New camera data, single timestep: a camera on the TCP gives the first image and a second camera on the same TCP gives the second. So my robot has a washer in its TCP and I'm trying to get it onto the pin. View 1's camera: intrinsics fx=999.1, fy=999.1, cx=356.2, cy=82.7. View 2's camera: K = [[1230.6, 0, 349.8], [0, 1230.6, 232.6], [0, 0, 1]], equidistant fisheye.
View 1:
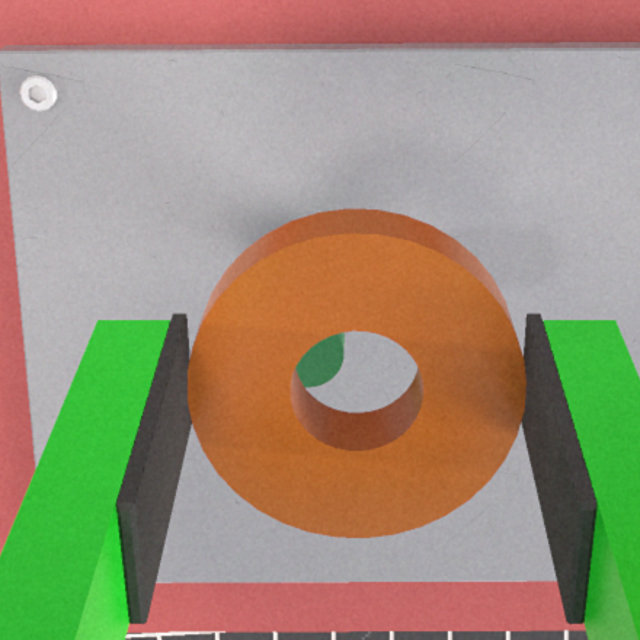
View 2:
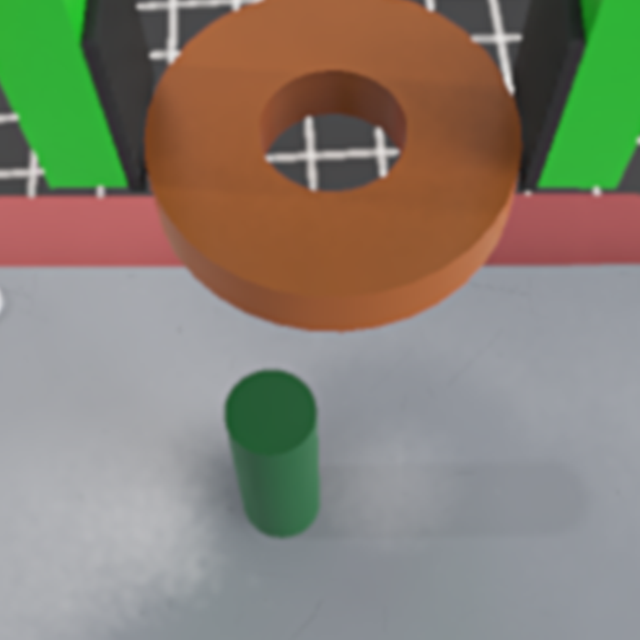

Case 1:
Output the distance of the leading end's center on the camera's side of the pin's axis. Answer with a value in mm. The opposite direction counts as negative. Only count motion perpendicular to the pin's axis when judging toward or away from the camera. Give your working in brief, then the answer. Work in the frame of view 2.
View 2: leading end at (333, 171), pin at (270, 411)
View 1: leading end at (356, 356), pin at (306, 354)
Let g be the gap along the axis, d the offset away from view 2's camera, and s the offset to the right in view 2
s ≈ 6.3 mm
In view 2 it looks 18.1 mm out along the axis: 0.38 g + 0.92 d - 0.07 s = 18.1
In view 1 it looks -0.2 mm out along the axis: 0.49 g - 0.86 d - 0.14 s = -0.2
Solving: g = 21.3 mm, d = 11.4 mm
Answer: -11.4
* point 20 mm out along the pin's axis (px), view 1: (296, 460)
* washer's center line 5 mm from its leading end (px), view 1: (356, 386)
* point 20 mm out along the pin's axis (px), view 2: (258, 311)
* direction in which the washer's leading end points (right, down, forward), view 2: [-0.01, 0.51, 0.86]
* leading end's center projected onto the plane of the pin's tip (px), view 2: (333, 297)
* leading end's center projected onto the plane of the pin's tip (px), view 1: (356, 258)

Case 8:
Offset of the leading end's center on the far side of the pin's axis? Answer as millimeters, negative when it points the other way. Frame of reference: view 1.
-11.9

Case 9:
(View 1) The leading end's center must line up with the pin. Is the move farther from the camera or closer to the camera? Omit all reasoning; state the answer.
farther
